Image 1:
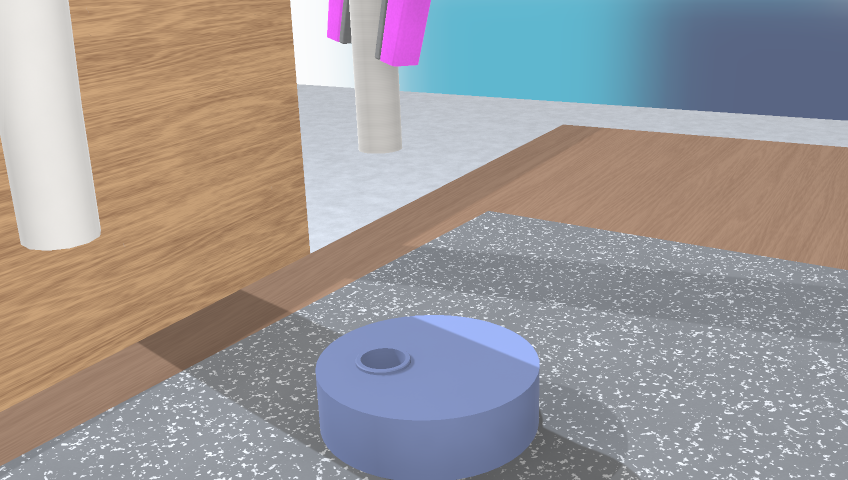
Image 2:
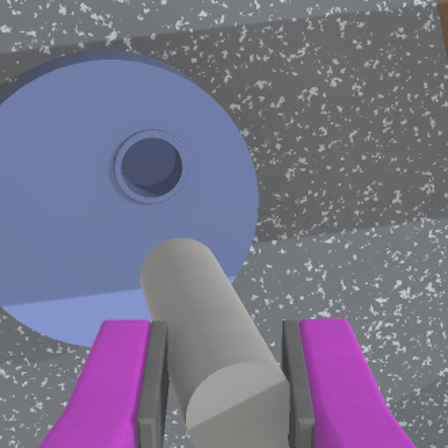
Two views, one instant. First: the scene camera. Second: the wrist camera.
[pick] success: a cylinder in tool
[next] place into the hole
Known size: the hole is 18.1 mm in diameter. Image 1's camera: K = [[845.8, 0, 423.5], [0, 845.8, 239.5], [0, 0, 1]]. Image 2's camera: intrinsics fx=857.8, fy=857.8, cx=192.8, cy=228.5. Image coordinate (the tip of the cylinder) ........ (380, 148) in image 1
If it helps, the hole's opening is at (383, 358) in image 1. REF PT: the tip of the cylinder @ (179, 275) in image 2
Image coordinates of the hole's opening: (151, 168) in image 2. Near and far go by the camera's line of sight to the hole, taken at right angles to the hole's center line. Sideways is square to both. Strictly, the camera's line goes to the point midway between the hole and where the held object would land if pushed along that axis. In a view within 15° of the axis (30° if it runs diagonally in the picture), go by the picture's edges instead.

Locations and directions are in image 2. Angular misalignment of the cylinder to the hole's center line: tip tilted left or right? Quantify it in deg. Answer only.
1° left
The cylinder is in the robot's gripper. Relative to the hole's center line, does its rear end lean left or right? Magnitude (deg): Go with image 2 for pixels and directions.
1° right
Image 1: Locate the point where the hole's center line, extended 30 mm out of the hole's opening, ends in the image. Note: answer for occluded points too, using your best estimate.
(379, 289)
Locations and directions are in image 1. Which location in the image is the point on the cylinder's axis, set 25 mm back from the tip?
(376, 79)
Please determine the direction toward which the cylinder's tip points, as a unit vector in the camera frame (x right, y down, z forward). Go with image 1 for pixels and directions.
[0.04, 0.95, 0.32]
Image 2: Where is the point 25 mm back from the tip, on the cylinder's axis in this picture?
(203, 328)
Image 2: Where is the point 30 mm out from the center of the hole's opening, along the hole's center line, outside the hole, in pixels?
(165, 196)
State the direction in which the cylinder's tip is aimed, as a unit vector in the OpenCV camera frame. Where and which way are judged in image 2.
[-0.18, -0.31, 0.93]
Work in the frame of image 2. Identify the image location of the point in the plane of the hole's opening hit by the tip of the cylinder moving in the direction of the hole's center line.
(135, 169)
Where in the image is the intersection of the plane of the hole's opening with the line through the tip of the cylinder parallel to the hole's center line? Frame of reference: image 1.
(390, 362)
